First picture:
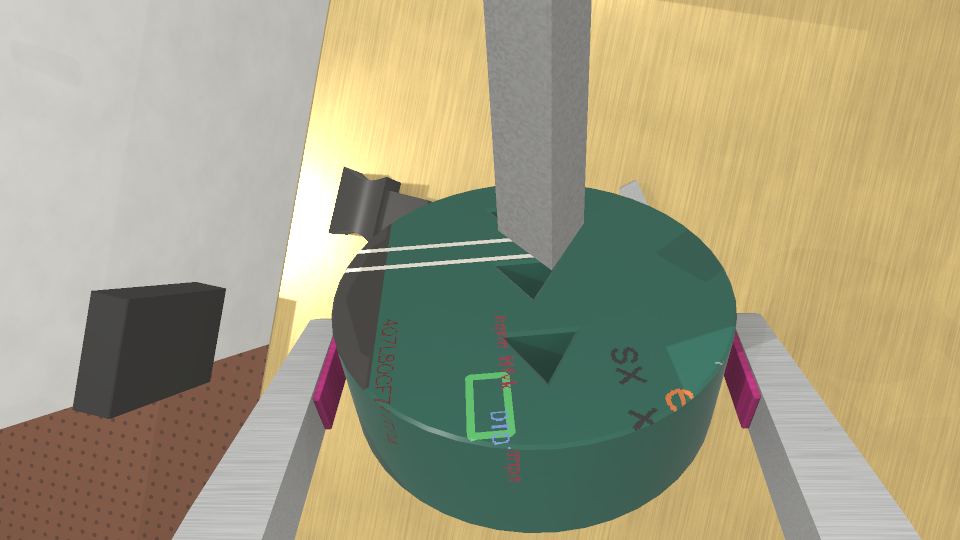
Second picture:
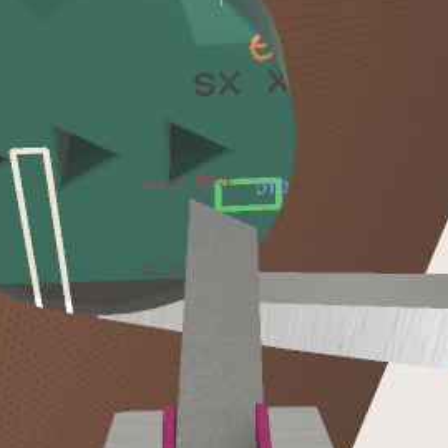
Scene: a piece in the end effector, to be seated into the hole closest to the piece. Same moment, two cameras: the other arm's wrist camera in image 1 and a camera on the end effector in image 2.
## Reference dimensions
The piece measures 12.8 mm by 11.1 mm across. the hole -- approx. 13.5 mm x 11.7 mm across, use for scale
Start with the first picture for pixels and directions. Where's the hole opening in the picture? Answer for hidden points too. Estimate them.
[542, 347]
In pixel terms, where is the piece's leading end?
[544, 244]
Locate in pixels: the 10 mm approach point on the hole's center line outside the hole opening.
[541, 305]
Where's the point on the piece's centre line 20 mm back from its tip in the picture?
[542, 110]
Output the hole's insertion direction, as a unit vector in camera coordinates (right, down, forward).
[0.06, 0.79, 0.62]
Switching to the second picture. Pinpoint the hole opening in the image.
[187, 152]
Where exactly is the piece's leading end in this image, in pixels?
[213, 227]
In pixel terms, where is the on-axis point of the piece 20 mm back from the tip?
[211, 300]
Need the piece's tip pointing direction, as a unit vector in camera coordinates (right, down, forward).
[0.07, -0.65, 0.76]
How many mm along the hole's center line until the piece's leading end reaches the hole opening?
25.5 mm
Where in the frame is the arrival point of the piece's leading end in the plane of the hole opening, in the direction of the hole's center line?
[210, 151]
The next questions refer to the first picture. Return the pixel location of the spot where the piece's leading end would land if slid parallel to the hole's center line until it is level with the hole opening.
[544, 365]
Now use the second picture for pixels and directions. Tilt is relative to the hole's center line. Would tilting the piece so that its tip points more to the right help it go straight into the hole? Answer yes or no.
no
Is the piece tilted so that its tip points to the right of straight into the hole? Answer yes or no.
yes
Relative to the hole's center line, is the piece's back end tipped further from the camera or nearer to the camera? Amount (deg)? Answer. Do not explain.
0°
